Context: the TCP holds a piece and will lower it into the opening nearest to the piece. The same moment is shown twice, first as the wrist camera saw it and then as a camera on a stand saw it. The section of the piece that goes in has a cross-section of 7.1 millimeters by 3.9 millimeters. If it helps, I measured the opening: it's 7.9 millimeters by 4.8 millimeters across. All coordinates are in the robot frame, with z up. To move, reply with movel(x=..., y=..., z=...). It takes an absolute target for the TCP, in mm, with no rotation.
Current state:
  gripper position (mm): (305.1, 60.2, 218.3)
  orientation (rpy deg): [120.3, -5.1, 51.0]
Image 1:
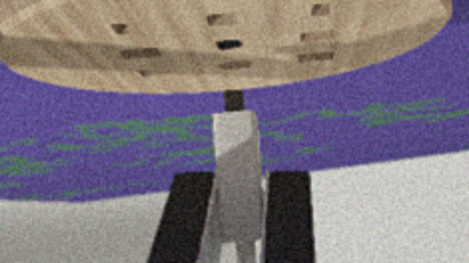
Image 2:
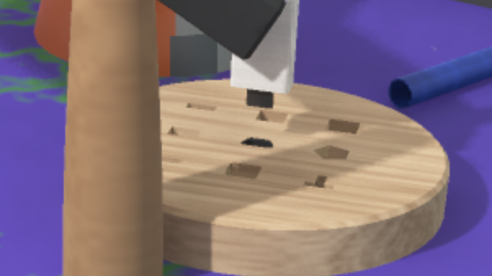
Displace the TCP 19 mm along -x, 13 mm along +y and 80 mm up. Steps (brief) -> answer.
Now at (305.1, 60.2, 218.3)
Move by (-19.0, 13.0, 80.0)
x: 305.1 - 19.0 = 286.1
y: 60.2 + 13.0 = 73.2
z: 218.3 + 80.0 = 298.3
So: movel(x=286.1, y=73.2, z=298.3)

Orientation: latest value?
[120.3, -5.1, 51.0]
